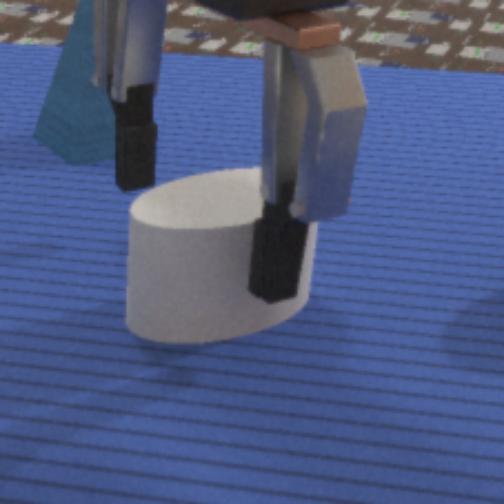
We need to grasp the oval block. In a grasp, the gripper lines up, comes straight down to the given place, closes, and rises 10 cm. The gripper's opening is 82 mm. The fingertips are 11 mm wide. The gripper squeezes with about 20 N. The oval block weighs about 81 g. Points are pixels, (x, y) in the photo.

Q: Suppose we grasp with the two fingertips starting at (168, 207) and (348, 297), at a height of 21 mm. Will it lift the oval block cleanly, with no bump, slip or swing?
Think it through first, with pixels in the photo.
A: Way in: clear.
The fingers overlap it by 21 mm from their tips.
Width at the pads: 38 mm
Once gripped, the pads press on it head-on.
Weight: about 81 g
Center of mass: (223, 253), 9 mm horizontally from the middle of where it's gripped
The pads can hold that.
Answer: Yes
